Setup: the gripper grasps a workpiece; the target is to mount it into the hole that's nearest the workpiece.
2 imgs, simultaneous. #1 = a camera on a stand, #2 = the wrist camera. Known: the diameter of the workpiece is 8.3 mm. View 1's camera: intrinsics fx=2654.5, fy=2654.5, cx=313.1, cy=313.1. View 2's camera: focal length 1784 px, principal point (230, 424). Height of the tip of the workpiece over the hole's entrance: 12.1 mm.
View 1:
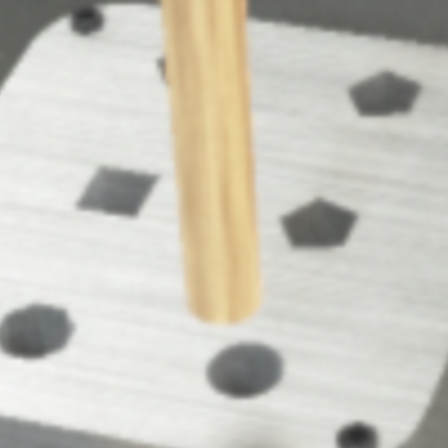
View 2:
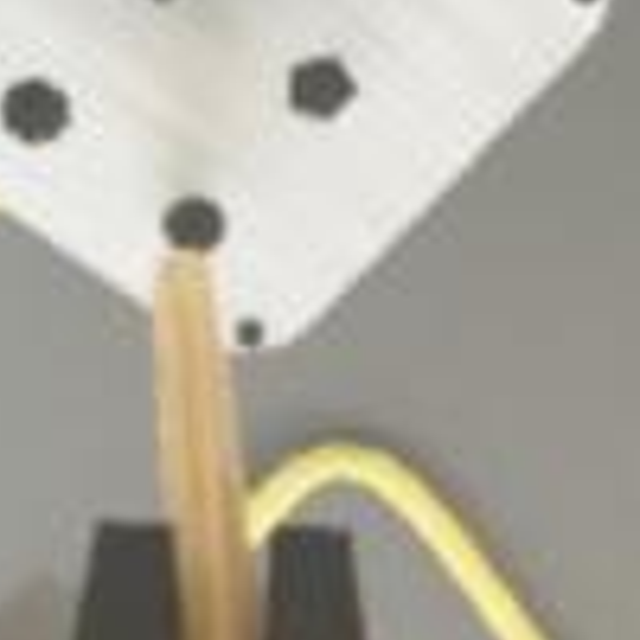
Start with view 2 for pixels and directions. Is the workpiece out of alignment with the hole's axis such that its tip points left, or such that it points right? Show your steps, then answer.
Tip at (183, 279)
50 mm back along its center line: (208, 527)
If it were straight, that would be at (181, 524)
The difference has a component of 27.7 px right
At about 9.81 px/mm, that's 27.7 / 9.81 = 2.8 mm
Its back end leans asin(2.8 / 50) = 3° that way, so its tip points left
=> left

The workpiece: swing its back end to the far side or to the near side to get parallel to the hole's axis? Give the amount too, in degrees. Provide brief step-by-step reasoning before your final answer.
If it were straight, the workpiece would be seen about 30° from end-on
It's seen about 30° from end-on
Its back end leans 30 - 30 = 0°
=> 0°

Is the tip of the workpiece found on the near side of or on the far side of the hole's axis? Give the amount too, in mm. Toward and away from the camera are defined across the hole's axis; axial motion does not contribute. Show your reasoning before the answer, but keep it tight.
View 2: tip at (183, 279), hole at (194, 227)
View 1: tip at (224, 299), hole at (245, 370)
Let g be the gap along the axis, d the offset away from view 2's camera, and s the offset to the right in view 2
s ≈ -1.4 mm
In view 2 it looks 6.5 mm out along the axis: 0.47 g + 0.88 d + 0.01 s = 6.5
In view 1 it looks 7.9 mm out along the axis: 0.72 g - 0.68 d + 0.15 s = 7.9
Solving: g = 12.1 mm, d = 0.9 mm
=> 0.9 mm to the far side
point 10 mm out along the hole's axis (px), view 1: (235, 304)
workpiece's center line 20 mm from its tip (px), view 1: (213, 154)
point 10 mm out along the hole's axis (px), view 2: (194, 264)
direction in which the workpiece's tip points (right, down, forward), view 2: [-0.07, -0.57, 0.82]
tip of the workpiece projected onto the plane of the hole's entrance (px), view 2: (183, 233)
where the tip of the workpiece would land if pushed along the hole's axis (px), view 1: (235, 379)
